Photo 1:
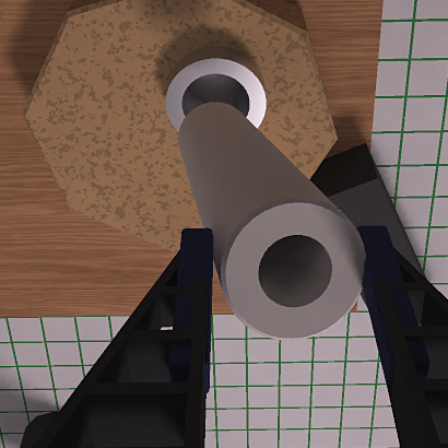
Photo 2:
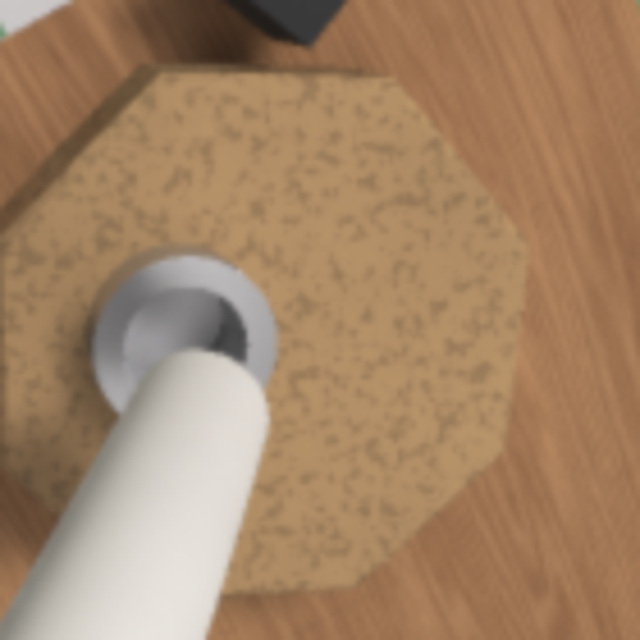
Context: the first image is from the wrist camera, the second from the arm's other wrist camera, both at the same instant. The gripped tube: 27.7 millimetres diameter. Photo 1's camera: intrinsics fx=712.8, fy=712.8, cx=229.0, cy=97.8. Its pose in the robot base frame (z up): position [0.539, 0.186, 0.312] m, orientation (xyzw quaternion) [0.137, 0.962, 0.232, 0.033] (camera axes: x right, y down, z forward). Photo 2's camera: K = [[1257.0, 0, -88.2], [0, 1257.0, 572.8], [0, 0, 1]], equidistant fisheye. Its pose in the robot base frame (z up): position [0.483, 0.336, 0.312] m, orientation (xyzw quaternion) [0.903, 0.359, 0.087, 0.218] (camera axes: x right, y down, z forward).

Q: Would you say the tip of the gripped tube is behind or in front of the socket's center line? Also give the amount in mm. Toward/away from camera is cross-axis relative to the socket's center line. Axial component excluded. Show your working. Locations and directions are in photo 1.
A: Photo 1: leading end at [214, 138], socket at [215, 104]
Photo 2: leading end at [200, 415], socket at [186, 348]
Let g be the gap along the axis, d the offset away from photo 1's camera, and s the offset to the right in photo 1
s ≈ 0.1 mm
In photo 1 it looks 12.8 mm out along the axis: 0.46 g + 0.89 d = 12.8
In photo 2 it looks -5.3 mm across the axis (right is positive): 0.99 d + 0.16 s = -5.3
Solving: g = 38.2 mm, d = -5.4 mm
=> 5.4 mm in front

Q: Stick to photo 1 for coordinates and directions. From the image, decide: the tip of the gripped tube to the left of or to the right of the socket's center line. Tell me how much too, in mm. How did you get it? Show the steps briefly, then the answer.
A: Leading end at [214, 138], socket at [215, 104]
Gap along the axis ≈ 37.9 mm
Pushed straight in, it lands at [216, 93]
Its miss has a component of 0.1 px to the right
Scale that way ≈ 2.36 px/mm
Offset = 0.1 / 2.36 = 0.0 mm
=> 0.0 mm

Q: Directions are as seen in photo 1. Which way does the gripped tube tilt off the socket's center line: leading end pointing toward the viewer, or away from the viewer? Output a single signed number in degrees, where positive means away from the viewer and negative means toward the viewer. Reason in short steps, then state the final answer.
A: Leading end at [214, 138]
50 mm back along its center line: [232, 167]
If it were straight, that would be at [212, 219]
The difference has a component of 46.2 px toward the viewer
At about 2.68 px/mm, that's 46.2 / 2.68 = 17.2 mm
Its rear end leans asin(17.2 / 50) = 20° that way, so its leading end points away from the viewer
=> 20

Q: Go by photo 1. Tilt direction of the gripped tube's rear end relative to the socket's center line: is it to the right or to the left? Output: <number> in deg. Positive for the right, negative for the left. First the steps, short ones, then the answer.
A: Leading end at [214, 138]
50 mm back along its center line: [232, 167]
If it were straight, that would be at [212, 219]
The difference has a component of 18.3 px to the right
At about 3.23 px/mm, that's 18.3 / 3.23 = 5.7 mm
Its rear end leans asin(5.7 / 50) = 7° that way, so its leading end points to the left
=> 7
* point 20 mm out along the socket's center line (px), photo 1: [215, 127]
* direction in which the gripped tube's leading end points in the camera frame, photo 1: [-0.13, -0.12, 0.98]
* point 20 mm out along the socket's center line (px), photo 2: [205, 376]
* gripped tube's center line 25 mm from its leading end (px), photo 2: [178, 467]
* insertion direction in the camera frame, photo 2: [0.00, -0.46, 0.89]
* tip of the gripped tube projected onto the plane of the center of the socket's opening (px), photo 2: [165, 358]

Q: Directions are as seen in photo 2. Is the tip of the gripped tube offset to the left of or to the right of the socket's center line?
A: left

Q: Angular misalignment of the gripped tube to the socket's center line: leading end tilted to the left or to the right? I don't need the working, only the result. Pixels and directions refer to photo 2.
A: right

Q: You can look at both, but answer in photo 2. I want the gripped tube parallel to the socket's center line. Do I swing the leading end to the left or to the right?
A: left
